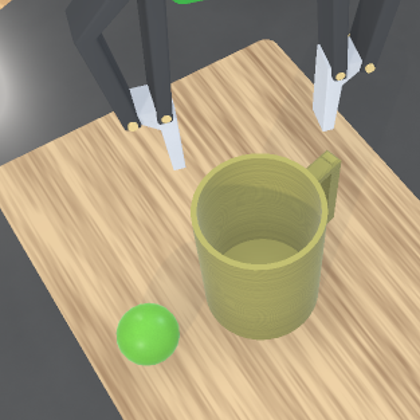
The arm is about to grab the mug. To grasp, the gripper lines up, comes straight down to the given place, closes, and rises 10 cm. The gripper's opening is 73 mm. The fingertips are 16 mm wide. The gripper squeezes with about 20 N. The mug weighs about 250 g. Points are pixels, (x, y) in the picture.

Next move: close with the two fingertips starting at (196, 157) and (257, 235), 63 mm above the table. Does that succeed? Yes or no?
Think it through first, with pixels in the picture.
Way in: clear.
The fingers overlap it by 40 mm from their tips.
Width at the pads: 4 mm
Once gripped, the pads press on it head-on.
Weight: about 250 g
Center of mass: (267, 250), 37 mm horizontally from the middle of where it's gripped
The pads can hold that.
Answer: Yes
